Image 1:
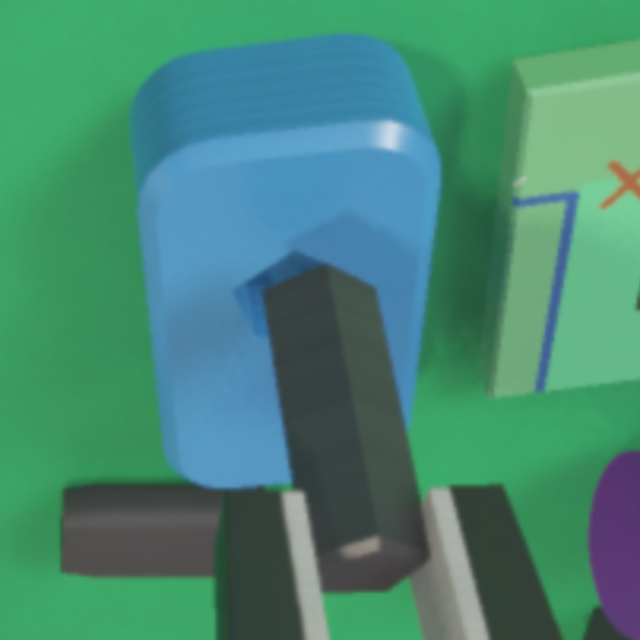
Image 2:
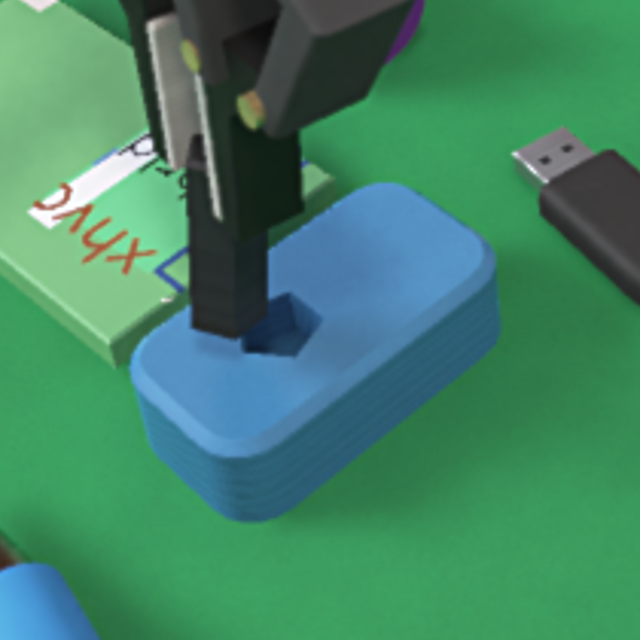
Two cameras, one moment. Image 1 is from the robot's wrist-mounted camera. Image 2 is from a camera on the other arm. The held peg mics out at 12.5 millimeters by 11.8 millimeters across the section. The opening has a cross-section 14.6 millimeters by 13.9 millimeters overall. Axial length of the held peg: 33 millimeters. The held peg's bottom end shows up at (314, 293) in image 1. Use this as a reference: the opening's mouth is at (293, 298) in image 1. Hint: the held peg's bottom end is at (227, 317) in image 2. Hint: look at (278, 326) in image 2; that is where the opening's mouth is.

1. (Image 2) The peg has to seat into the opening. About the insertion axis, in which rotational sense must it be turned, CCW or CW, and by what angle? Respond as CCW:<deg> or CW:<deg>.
CCW:7.5
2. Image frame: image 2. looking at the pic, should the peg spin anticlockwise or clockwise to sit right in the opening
anticlockwise
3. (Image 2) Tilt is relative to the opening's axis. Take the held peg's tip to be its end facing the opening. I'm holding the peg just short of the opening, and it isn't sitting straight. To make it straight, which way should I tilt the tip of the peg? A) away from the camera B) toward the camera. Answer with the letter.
A
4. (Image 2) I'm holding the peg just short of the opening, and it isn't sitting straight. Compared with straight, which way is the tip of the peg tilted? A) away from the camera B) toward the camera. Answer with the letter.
B
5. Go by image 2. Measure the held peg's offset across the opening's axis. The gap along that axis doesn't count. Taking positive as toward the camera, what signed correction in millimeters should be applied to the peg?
-3.3 mm
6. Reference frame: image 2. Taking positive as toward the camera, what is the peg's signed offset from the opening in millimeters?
+3.3 mm
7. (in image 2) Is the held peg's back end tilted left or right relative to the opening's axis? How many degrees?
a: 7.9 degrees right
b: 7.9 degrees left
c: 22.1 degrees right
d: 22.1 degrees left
a
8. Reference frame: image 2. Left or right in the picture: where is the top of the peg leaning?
Right
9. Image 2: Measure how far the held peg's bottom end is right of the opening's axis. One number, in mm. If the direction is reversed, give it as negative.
-7.7
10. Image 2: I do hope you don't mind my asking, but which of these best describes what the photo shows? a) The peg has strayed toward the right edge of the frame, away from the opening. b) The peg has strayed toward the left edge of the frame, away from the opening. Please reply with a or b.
b
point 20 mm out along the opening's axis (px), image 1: (320, 427)
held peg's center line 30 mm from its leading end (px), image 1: (359, 541)
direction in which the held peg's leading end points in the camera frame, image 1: [-0.04, -0.85, 0.52]
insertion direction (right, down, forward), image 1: [-0.03, -0.76, 0.65]
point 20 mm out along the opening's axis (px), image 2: (261, 239)
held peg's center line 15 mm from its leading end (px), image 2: (225, 243)
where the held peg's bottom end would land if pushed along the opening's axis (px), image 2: (234, 351)
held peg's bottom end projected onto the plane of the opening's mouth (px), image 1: (303, 244)
